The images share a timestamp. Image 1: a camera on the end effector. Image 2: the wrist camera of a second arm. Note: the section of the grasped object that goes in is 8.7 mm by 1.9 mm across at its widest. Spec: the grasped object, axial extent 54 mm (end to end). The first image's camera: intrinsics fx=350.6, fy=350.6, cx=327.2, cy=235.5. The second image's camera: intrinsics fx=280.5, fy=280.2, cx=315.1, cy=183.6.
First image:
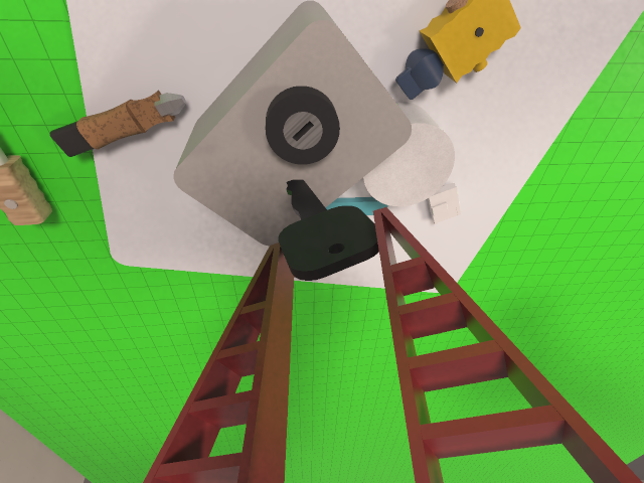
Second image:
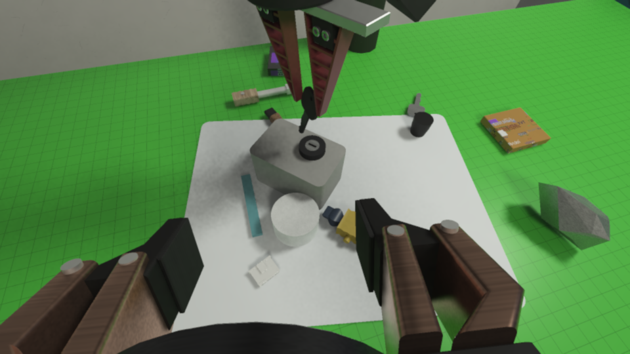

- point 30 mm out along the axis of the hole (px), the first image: [309, 170]
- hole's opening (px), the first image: [303, 131]
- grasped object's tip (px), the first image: [290, 183]
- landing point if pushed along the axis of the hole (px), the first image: [288, 159]

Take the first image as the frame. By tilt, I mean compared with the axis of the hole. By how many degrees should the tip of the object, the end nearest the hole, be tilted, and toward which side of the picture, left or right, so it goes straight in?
12° to the right

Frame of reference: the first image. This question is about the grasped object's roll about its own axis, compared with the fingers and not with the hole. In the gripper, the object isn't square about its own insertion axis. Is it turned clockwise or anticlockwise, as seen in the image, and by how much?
clockwise, 11°
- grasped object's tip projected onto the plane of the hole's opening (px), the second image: [300, 143]
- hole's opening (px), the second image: [312, 145]

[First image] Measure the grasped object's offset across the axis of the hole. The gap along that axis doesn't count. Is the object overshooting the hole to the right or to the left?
left

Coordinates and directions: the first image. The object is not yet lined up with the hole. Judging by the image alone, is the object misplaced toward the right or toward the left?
Toward the left
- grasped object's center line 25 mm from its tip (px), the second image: [305, 116]
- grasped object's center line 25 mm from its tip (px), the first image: [309, 211]
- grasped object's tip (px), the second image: [299, 131]

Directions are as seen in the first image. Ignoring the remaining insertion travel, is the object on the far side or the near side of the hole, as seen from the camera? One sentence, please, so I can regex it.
It is on the far side.
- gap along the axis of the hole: 18.1 mm

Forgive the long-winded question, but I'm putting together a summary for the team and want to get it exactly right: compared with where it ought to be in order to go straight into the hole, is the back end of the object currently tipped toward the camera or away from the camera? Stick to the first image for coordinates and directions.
Toward

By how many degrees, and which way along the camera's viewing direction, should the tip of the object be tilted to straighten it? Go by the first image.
10° toward the camera

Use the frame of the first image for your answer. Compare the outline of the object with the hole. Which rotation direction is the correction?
Counterclockwise

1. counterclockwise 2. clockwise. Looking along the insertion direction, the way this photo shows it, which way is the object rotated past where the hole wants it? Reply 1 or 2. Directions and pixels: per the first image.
2

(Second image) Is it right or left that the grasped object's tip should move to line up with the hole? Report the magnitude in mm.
12.7 mm right

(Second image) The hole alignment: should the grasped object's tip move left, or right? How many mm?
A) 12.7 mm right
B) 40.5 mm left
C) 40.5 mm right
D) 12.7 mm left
A
